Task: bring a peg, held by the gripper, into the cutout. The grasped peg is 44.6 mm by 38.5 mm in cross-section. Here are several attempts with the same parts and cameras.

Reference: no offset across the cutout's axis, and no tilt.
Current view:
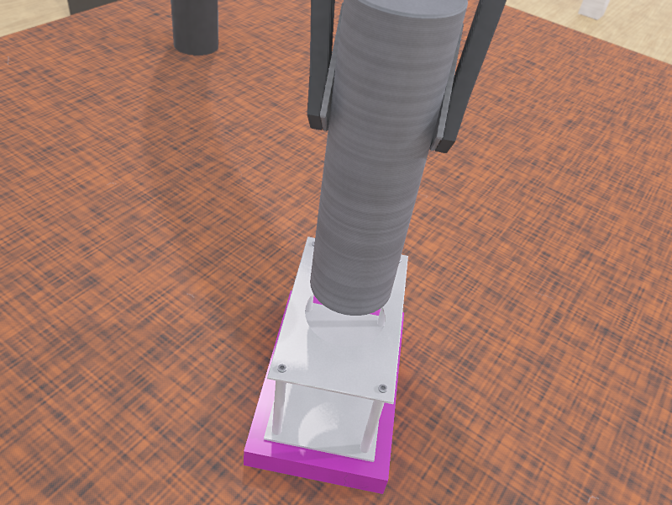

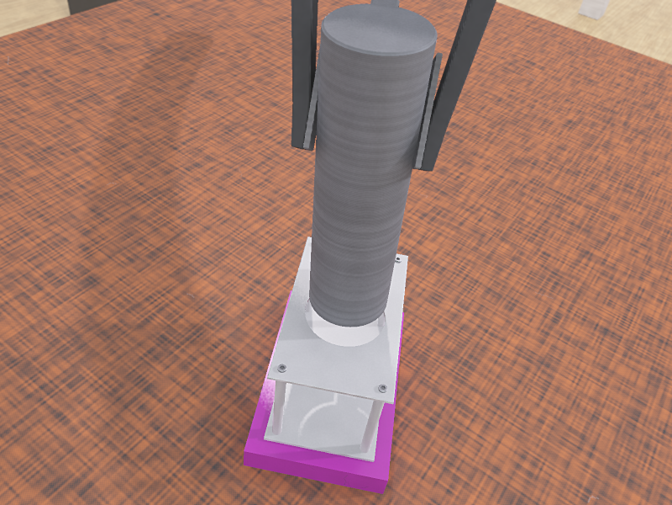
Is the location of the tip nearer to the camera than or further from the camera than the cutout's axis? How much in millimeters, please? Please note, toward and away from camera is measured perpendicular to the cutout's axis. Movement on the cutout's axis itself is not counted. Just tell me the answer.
4.6 mm further
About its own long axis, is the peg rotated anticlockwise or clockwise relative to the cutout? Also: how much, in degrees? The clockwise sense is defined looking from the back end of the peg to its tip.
0.7° anticlockwise
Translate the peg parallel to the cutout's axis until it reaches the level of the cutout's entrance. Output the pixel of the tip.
x=346, y=306

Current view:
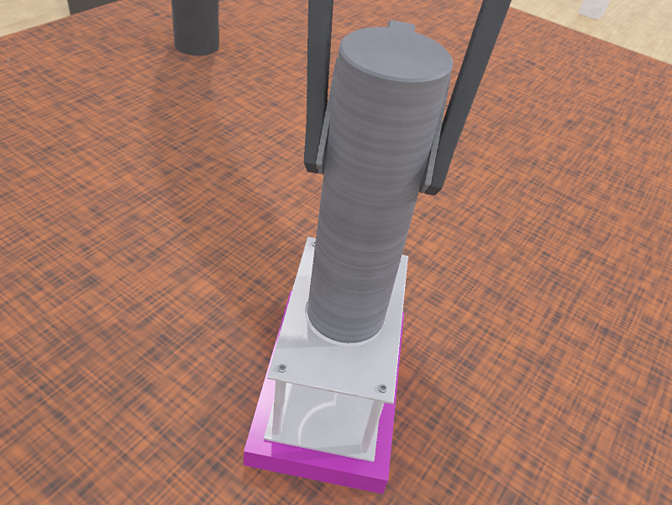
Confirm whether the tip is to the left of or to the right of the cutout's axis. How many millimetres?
0.3 mm right
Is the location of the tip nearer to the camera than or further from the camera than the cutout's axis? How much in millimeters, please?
0.0 mm
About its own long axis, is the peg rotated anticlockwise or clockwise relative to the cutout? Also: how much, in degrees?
0.0°
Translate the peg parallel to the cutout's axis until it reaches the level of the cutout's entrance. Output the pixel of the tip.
x=345, y=313

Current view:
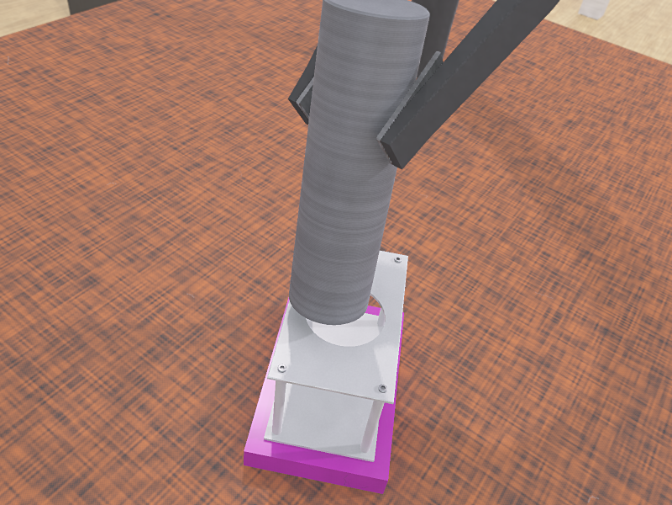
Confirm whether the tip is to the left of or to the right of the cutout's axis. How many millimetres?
9.3 mm left
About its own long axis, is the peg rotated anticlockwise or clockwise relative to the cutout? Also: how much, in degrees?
3.1° clockwise
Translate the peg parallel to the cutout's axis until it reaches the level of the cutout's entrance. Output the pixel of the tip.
x=326, y=311

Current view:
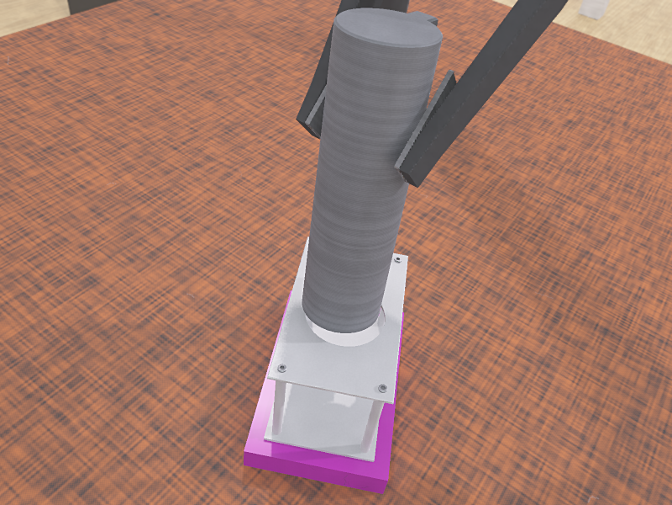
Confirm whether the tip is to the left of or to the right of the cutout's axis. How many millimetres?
2.9 mm left
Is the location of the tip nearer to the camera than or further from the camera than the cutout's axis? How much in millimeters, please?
1.2 mm further
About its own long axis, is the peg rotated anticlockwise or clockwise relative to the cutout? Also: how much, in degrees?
31.4° clockwise
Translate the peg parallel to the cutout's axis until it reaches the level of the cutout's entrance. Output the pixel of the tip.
x=339, y=310

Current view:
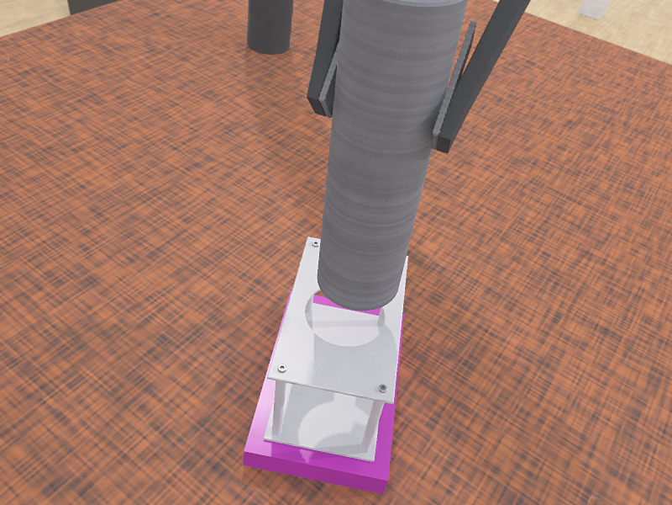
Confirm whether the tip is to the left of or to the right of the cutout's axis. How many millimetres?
2.9 mm right
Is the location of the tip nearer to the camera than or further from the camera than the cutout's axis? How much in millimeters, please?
0.9 mm further
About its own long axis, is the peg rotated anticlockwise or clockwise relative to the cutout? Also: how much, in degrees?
10.4° clockwise
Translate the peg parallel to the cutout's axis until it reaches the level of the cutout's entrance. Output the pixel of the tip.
x=351, y=313

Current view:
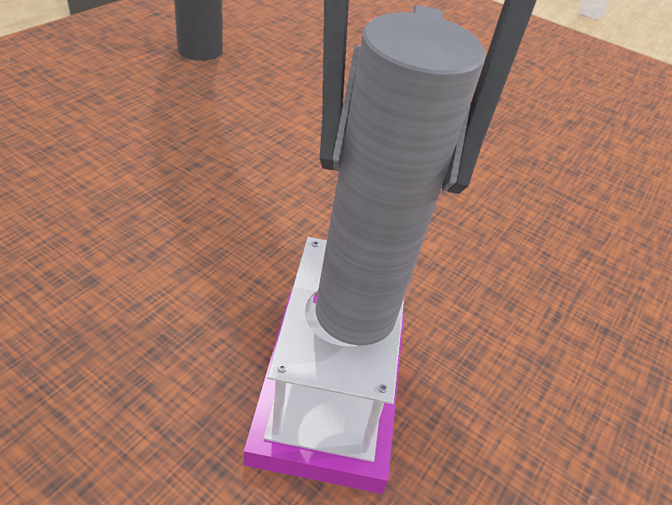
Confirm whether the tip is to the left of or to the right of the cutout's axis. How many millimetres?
4.8 mm right
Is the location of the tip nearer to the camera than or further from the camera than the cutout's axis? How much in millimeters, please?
7.6 mm nearer
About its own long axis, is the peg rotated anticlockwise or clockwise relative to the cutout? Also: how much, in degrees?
0.0°
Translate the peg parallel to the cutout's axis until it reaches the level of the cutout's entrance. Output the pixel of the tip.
x=352, y=327
